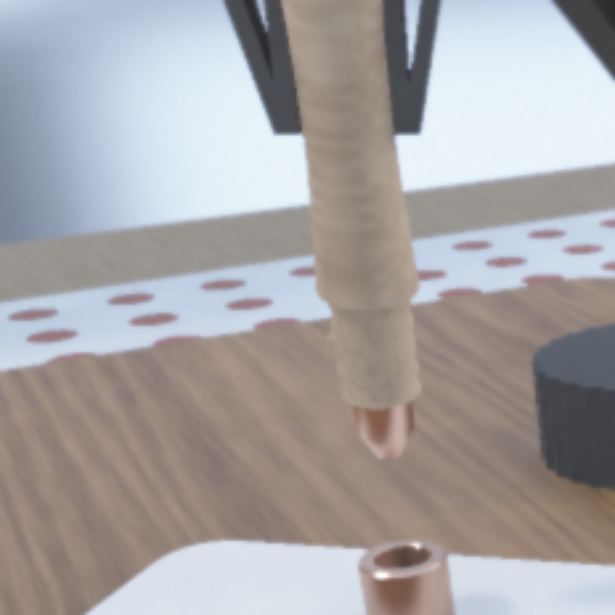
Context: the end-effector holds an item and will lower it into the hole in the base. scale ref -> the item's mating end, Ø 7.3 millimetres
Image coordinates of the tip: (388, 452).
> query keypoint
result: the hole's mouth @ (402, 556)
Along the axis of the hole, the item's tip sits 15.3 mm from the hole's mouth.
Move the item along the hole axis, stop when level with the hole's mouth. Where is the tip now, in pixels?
(405, 560)
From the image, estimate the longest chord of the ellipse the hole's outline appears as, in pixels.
58 px
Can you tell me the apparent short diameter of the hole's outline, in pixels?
22 px
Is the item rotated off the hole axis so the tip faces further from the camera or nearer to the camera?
Further
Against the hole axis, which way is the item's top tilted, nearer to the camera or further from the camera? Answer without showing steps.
Nearer
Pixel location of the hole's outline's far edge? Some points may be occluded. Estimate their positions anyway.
(400, 545)
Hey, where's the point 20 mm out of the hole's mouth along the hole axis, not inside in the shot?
(379, 413)
